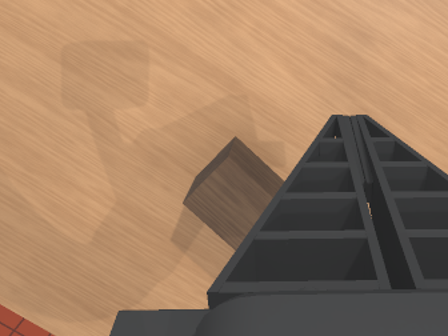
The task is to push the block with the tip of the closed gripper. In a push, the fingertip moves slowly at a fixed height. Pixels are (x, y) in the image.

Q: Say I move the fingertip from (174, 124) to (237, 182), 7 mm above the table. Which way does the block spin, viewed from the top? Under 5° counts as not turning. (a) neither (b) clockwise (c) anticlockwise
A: a
